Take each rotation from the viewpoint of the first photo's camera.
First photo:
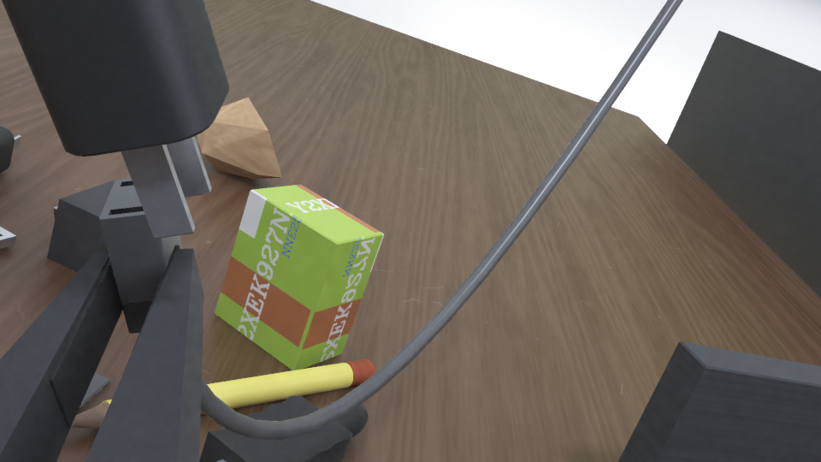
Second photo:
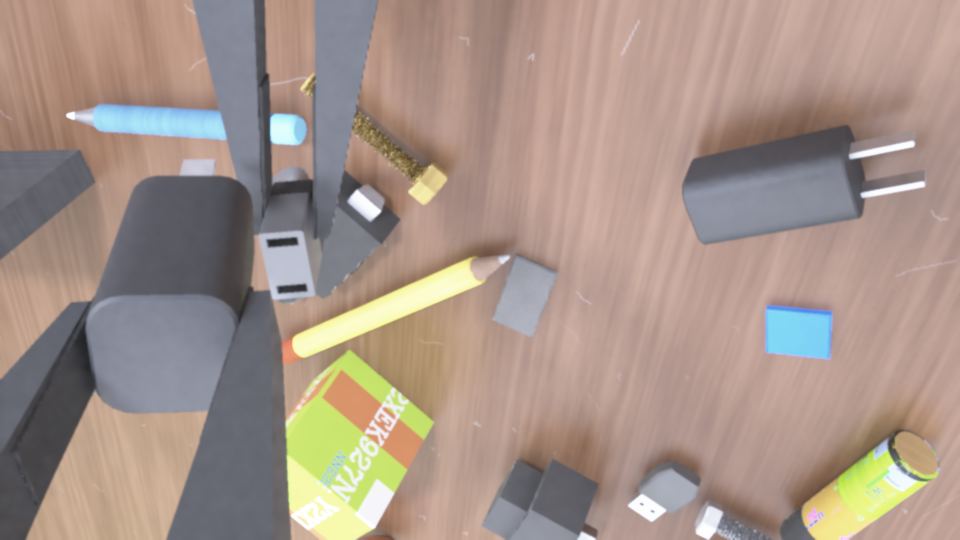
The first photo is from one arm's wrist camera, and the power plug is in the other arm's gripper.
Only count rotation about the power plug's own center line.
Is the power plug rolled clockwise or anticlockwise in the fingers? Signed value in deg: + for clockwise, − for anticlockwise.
8
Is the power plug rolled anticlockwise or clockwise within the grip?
clockwise
